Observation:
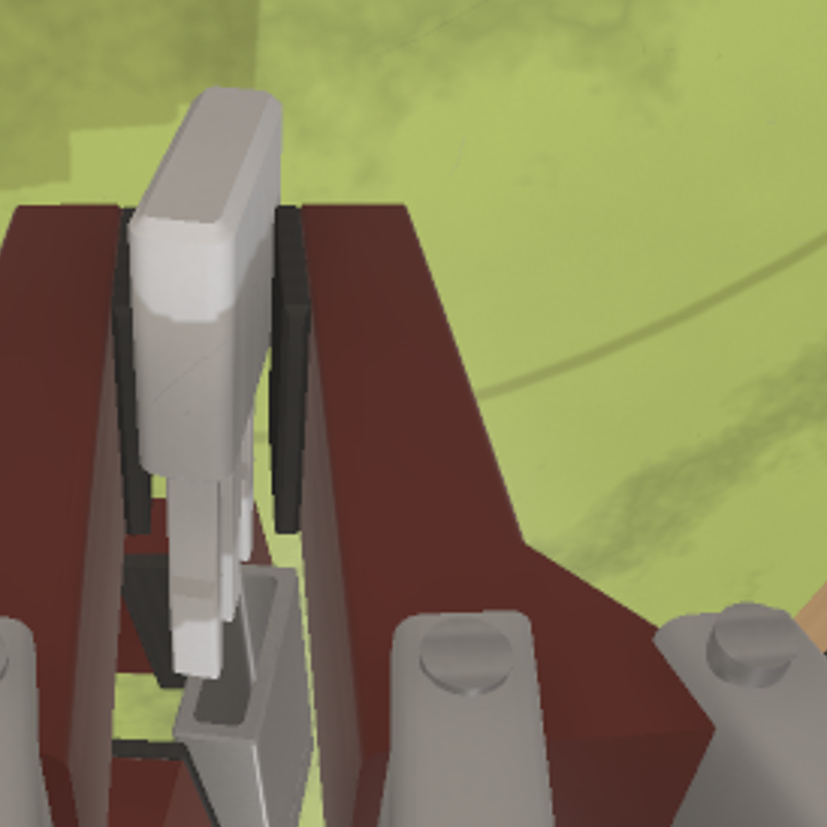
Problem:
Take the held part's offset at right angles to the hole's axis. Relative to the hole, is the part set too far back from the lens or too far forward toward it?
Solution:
Too far forward toward the lens, 2.5 mm.
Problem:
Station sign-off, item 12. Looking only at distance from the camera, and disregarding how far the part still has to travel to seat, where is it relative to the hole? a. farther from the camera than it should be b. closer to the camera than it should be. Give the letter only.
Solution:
b
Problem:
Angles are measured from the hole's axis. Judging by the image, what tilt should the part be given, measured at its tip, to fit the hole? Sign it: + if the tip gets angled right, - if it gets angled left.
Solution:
6°
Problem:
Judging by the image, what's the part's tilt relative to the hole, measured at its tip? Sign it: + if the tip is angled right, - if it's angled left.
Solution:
-6°
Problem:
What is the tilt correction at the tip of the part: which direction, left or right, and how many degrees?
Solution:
Right, 6°
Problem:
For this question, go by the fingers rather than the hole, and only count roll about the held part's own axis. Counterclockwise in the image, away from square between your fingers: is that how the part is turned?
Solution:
No
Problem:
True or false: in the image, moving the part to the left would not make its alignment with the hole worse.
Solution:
False
